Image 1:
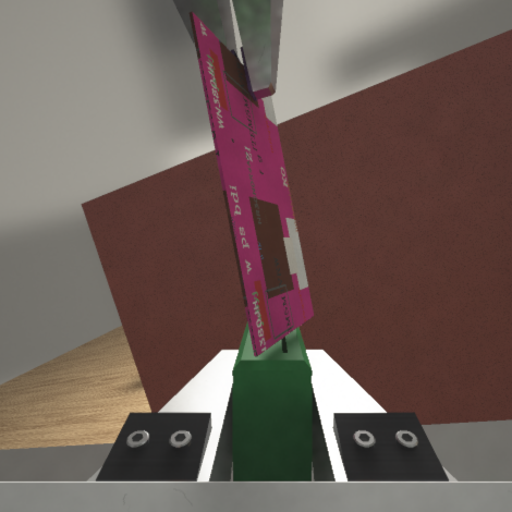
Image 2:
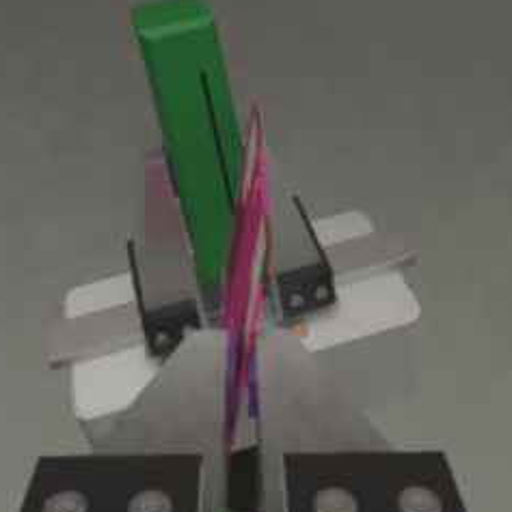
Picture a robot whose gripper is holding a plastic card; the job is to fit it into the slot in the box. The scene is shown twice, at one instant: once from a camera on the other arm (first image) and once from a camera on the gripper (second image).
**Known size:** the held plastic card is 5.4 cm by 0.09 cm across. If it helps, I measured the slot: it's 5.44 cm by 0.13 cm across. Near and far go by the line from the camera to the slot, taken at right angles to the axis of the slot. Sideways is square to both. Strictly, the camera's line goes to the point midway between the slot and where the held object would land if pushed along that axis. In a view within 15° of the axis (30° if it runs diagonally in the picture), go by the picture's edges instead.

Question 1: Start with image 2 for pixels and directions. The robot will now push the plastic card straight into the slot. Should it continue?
No. Swing the plastic card's back end 9.7 degrees right and 6.7 degrees to the far side, pivoting on its leading end. Twist it 20.8 degrees counterclockwise, as seen from its back end. Move the plastic card 8.9 mm to the near side. Then slide it straight in.
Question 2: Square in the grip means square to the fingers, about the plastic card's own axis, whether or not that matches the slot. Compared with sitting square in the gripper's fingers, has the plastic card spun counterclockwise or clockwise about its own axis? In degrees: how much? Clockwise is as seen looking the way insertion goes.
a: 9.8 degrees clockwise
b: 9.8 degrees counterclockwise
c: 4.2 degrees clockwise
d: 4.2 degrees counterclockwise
a
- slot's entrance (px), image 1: x=282, y=328
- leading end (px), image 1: x=290, y=332
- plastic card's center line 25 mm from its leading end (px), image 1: x=275, y=252
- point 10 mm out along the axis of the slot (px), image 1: x=282, y=298
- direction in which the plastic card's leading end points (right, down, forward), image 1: [0.19, 0.98, -0.03]
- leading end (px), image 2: x=238, y=194
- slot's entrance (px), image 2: x=223, y=166
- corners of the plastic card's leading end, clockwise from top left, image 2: x=253, y=103, x=256, y=104, x=225, y=277, x=222, y=276
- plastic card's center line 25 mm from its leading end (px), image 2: x=238, y=233
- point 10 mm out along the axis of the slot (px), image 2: x=230, y=181
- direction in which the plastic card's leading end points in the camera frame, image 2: [-0.01, -0.32, 0.95]
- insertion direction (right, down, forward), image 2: [-0.21, -0.35, 0.91]
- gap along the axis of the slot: 1.0 mm
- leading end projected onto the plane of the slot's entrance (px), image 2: x=237, y=192
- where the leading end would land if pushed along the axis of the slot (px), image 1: x=290, y=335
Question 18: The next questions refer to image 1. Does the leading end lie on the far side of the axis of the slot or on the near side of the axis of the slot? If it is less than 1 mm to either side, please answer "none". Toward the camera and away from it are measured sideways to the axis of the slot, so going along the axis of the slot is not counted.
near side
